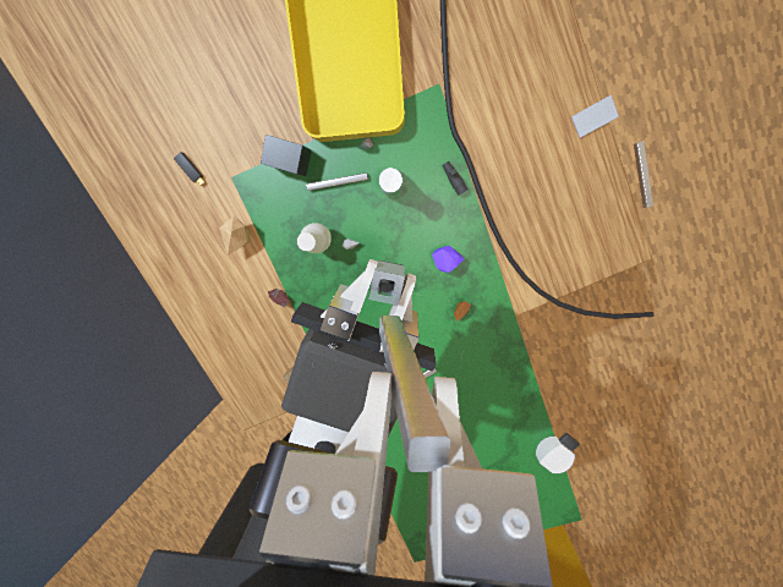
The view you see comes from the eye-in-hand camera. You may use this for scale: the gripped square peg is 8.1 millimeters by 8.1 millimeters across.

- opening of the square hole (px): (386, 288)
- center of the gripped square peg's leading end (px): (390, 325)
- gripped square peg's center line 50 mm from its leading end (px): (410, 393)
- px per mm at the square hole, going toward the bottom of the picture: 1.8
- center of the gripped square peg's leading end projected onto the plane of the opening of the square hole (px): (392, 289)
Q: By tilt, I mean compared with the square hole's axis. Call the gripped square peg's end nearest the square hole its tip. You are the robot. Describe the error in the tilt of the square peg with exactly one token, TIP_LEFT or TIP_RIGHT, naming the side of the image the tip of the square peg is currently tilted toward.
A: TIP_LEFT
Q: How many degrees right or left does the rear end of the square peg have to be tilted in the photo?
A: 7.5° left.
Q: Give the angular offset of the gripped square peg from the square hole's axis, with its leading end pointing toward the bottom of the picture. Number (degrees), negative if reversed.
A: -0.8
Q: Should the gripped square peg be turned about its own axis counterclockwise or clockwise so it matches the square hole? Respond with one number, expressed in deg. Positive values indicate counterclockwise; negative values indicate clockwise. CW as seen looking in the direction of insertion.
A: -8.2
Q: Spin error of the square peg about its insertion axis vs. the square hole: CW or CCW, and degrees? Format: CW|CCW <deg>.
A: CCW 8.2
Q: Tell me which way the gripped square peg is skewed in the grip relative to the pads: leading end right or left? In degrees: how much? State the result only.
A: left, 11.1°
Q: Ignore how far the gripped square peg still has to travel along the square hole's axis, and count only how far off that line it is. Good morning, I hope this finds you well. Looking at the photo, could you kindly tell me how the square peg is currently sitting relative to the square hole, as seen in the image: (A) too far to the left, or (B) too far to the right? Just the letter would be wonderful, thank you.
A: B
